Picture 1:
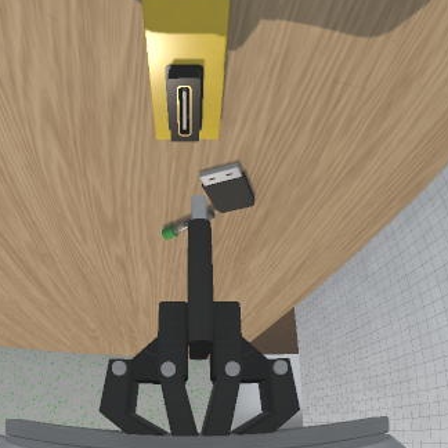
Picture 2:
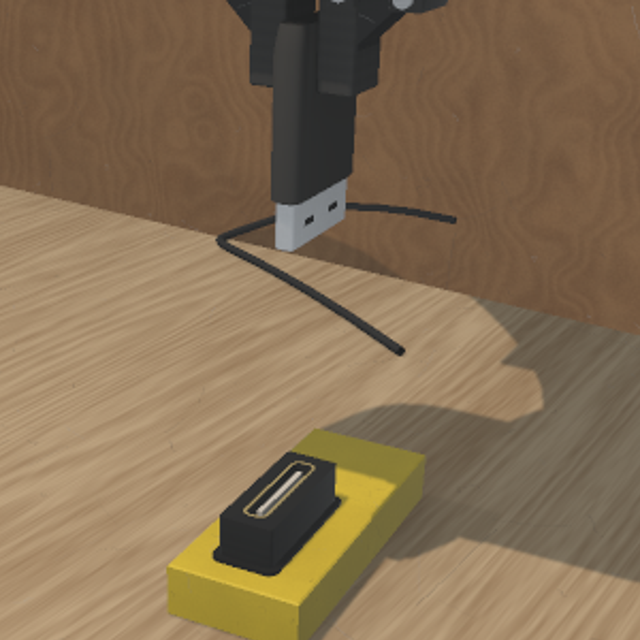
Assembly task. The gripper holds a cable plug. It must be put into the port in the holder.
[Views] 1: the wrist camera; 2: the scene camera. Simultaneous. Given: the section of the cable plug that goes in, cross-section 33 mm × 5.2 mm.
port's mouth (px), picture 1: (184, 112)
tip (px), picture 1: (198, 221)
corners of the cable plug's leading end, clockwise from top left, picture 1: (191, 194), (206, 194), (203, 242), (191, 242)
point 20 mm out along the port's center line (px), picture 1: (184, 133)
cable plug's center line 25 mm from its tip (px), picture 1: (198, 278)
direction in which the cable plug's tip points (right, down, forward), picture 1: [0.00, -0.93, 0.37]
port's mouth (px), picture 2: (280, 488)
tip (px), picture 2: (311, 232)
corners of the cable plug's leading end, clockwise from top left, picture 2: (273, 248), (328, 215), (346, 218), (292, 252)
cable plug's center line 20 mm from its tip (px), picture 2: (314, 153)
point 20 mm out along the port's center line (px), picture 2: (282, 426)
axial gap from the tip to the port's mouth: 76.3 mm
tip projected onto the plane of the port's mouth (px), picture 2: (300, 493)
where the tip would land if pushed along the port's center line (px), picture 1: (196, 111)
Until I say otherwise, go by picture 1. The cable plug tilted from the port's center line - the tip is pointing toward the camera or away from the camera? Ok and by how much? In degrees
0 degrees
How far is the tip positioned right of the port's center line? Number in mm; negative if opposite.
6.3
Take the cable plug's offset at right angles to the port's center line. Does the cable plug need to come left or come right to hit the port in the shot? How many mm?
Left, 6.3 mm
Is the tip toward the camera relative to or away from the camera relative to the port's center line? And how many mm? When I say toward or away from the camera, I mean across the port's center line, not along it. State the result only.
toward, 0.3 mm
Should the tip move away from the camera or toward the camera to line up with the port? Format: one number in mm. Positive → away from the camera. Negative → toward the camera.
0.3
